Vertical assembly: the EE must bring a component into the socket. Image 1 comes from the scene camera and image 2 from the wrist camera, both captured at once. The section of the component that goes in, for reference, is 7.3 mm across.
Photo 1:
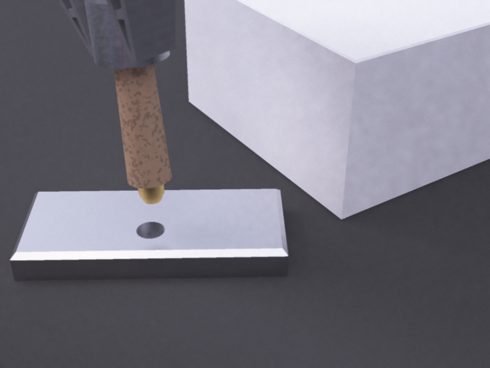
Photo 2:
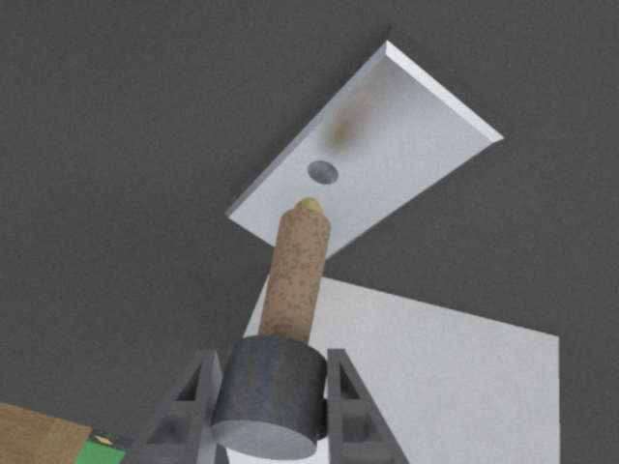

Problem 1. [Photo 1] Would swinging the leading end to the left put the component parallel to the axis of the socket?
Yes
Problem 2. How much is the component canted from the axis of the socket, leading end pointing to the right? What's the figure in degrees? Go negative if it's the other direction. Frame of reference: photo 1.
+3.2
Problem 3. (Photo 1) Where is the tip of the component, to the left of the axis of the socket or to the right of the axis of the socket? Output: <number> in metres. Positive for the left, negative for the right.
-0.0013
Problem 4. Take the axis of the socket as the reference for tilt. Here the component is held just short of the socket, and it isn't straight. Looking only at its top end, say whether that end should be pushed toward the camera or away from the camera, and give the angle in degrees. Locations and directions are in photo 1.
Toward the camera, 6.9°
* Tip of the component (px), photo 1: x=152, y=200
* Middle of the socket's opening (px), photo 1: x=150, y=230
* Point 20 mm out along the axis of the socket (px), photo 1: x=145, y=172
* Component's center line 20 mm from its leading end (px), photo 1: x=143, y=135
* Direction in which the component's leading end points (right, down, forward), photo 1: [0.07, 0.89, 0.45]
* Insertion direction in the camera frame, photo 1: [0.00, 0.84, 0.54]
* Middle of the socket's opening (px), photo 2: x=322, y=172
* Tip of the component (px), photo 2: x=309, y=204
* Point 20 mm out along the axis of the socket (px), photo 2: x=300, y=229
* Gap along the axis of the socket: 0.0105 m
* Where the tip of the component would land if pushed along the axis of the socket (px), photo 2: x=320, y=175
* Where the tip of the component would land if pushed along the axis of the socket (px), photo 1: x=155, y=229
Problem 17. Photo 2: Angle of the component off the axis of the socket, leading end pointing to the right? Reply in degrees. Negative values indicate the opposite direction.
-7.4
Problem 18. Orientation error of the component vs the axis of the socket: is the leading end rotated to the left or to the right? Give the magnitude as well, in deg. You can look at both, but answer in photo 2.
7.4° left
